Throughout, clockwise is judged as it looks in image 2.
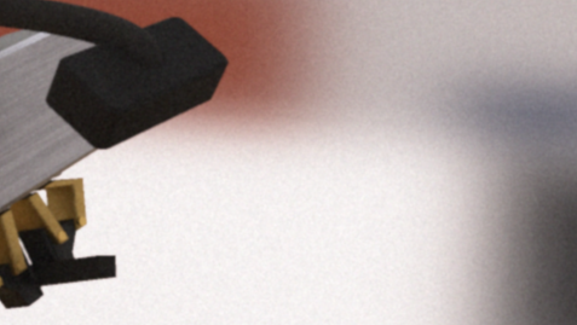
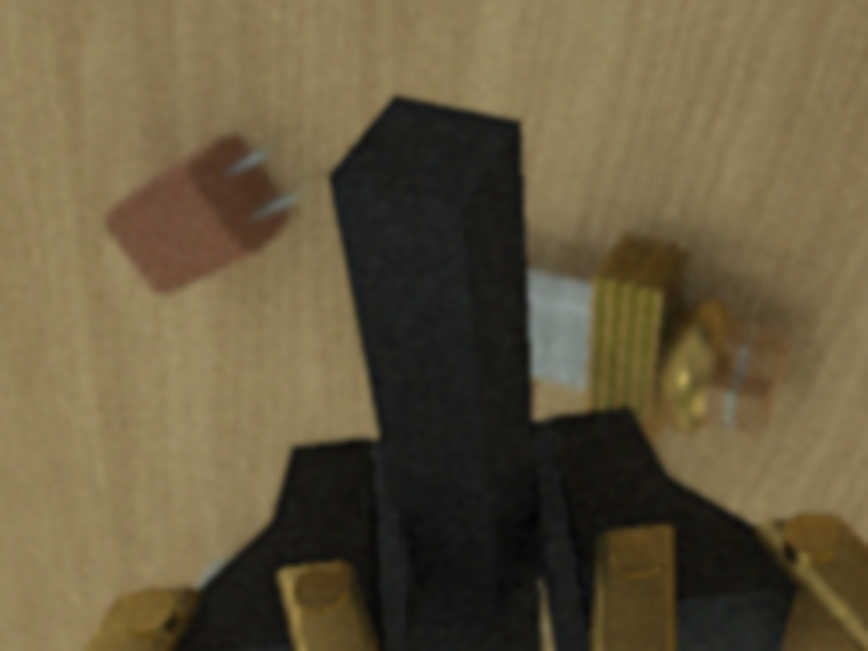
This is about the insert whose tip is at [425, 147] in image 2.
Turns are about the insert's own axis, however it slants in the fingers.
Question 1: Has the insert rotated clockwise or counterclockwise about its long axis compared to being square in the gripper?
Clockwise
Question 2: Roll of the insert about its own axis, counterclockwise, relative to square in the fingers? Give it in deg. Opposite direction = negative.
-30
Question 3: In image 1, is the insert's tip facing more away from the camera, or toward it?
Toward
